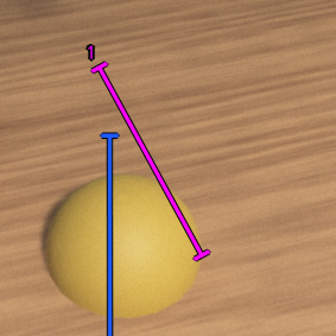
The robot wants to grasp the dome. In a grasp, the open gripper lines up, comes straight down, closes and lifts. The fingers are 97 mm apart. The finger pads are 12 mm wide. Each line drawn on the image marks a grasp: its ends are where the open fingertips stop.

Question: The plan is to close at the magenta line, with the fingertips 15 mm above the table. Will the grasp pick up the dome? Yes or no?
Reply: No
